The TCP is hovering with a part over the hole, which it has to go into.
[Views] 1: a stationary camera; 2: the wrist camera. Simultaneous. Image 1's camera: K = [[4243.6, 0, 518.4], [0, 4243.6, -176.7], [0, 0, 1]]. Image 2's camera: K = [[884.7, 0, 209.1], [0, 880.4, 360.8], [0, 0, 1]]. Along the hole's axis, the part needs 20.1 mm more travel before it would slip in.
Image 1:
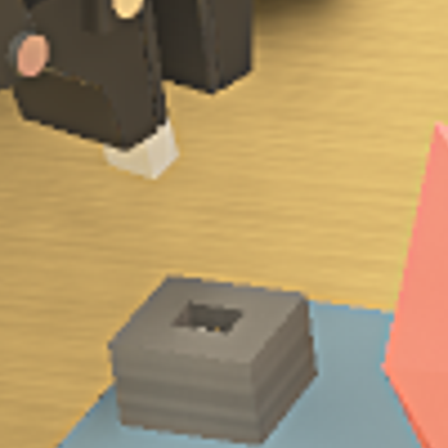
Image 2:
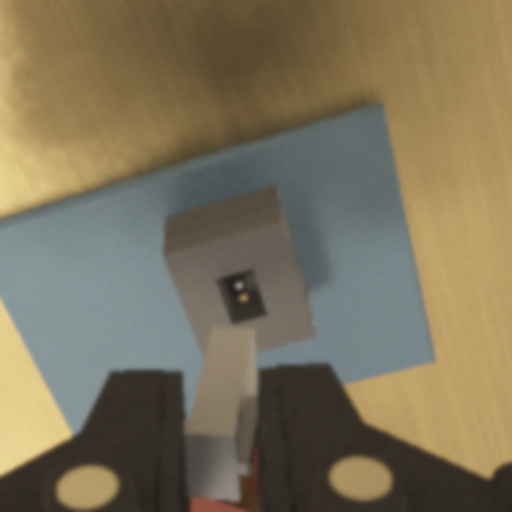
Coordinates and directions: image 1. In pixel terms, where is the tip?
[143, 161]
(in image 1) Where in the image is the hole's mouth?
[207, 318]
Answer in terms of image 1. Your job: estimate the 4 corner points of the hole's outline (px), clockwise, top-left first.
[188, 303], [246, 311], [227, 333], [169, 325]
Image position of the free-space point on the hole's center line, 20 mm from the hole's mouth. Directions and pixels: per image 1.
[186, 168]
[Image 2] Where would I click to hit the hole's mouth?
[242, 297]
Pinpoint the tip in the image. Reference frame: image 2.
[235, 352]
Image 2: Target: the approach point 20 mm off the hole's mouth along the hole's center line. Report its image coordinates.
[249, 389]
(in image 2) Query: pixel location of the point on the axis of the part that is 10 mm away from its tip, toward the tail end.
[222, 412]
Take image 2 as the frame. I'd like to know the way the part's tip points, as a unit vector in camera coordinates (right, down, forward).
[0.15, -0.62, 0.77]
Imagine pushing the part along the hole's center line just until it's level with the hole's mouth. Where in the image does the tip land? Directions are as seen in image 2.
[230, 262]
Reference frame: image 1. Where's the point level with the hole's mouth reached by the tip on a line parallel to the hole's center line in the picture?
[166, 312]
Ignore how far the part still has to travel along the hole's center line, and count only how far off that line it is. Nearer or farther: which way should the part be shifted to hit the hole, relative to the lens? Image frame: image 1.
Nearer
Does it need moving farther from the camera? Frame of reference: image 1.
No.
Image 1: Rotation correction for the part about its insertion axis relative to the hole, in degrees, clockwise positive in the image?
-14
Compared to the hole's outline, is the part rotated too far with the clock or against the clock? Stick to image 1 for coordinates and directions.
with
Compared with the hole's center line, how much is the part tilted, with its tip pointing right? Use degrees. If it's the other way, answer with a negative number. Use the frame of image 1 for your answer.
+5
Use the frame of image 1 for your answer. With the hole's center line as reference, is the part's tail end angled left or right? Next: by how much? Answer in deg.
5° left
